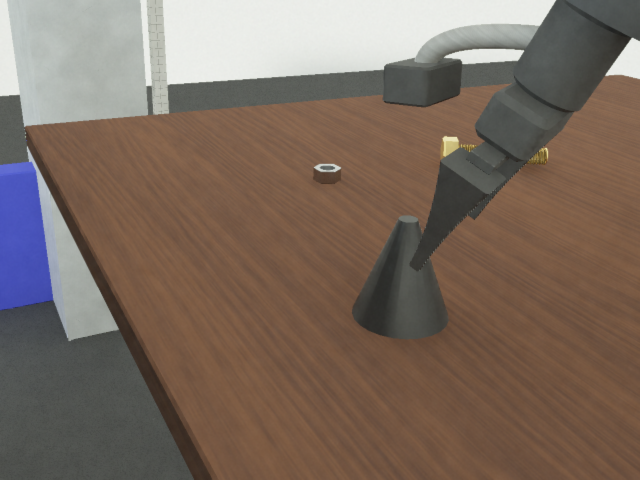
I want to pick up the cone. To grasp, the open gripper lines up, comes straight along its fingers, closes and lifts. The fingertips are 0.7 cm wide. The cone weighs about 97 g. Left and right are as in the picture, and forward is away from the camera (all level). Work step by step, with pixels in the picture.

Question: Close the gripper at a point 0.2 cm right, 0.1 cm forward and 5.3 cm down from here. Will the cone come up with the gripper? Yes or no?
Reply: Open fingertips: [410, 342] and [464, 283]
Their height above the table: 1.1 cm
Way in: clear.
The fingers overlap it by 0.5 cm from their tips.
They only catch its edge, so the first finger pushes it aside.
Answer: No
